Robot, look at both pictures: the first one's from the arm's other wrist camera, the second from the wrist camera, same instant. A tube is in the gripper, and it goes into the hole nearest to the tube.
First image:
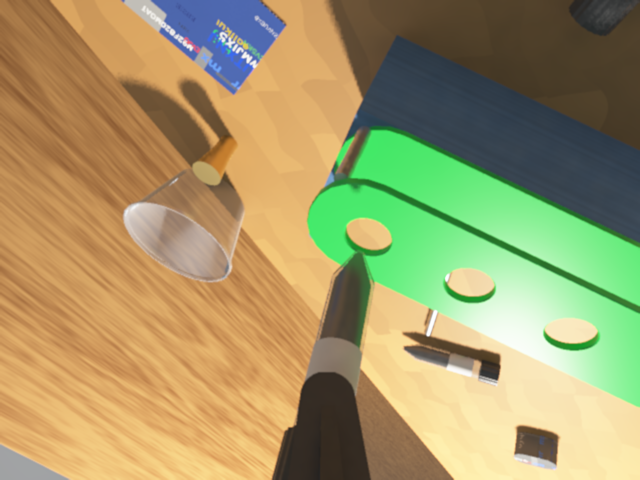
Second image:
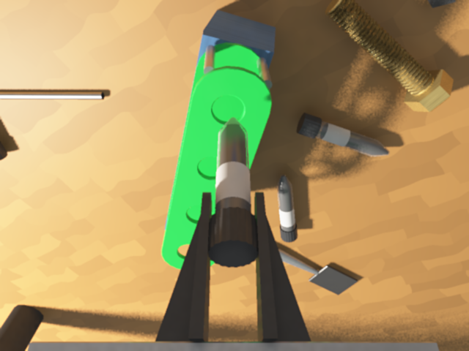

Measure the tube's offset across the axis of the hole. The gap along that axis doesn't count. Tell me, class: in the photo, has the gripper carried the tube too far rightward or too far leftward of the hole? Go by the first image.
It has carried it too far leftward.
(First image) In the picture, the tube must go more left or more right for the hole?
More right
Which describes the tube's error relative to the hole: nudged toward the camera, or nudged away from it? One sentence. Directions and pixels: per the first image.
It's nudged toward the camera.
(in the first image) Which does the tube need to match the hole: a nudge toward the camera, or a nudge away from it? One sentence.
It needs a nudge away from the camera.
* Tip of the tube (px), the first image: x=359, y=253
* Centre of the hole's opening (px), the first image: x=367, y=237
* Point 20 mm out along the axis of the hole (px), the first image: x=350, y=282
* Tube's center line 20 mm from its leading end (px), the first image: x=347, y=305
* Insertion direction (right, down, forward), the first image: [0.32, -0.65, 0.69]
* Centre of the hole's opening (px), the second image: x=228, y=110
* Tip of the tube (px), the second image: x=233, y=119
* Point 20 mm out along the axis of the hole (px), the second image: x=228, y=132
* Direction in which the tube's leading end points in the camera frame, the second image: [0.00, -0.70, 0.71]
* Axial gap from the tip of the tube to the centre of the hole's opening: 0.99 cm
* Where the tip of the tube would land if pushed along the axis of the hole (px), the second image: x=232, y=109
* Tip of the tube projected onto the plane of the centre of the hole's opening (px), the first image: x=367, y=232
